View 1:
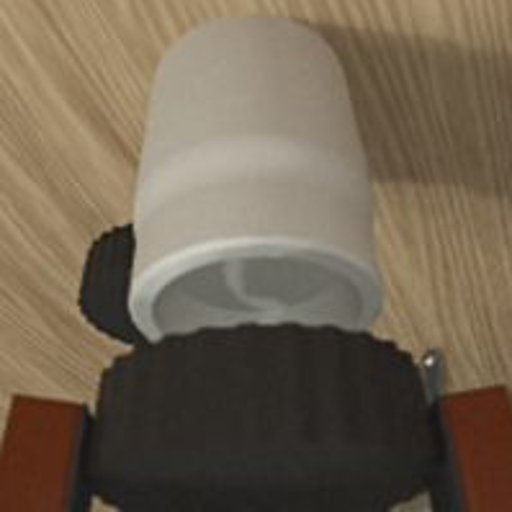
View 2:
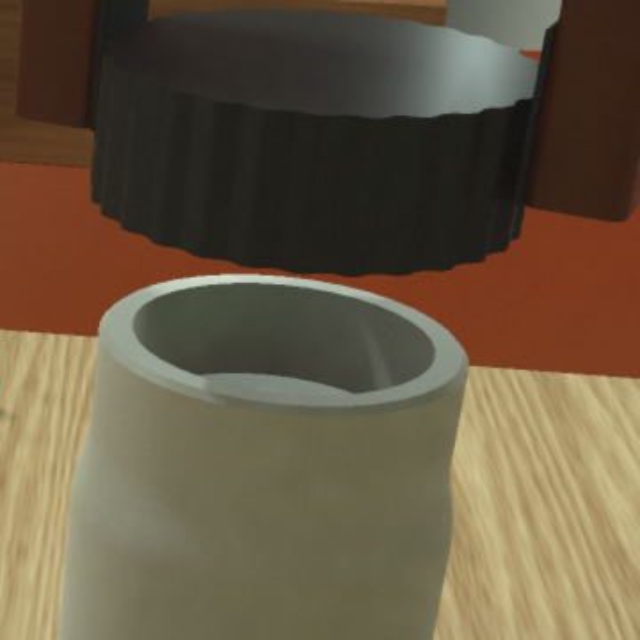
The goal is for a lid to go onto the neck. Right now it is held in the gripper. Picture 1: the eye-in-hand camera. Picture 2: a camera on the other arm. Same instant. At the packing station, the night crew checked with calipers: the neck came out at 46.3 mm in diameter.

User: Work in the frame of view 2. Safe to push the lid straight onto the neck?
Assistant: Yes. It's lined up and straight, so slide it straight on.
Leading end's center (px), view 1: (260, 399)
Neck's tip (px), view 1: (257, 316)
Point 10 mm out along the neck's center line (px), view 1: (259, 363)
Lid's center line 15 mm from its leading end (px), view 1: (262, 479)
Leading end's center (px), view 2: (300, 203)
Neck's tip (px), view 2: (281, 335)
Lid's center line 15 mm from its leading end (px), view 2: (316, 84)
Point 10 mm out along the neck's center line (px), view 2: (291, 261)
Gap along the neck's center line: 17.5 mm
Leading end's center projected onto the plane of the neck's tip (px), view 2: (282, 334)
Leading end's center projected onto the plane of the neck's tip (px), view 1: (257, 315)
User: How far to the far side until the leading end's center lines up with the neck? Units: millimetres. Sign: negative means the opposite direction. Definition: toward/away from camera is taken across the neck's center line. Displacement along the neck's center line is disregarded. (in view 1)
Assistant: 0.5
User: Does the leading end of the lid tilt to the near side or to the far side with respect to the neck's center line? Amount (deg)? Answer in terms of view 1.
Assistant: 0°
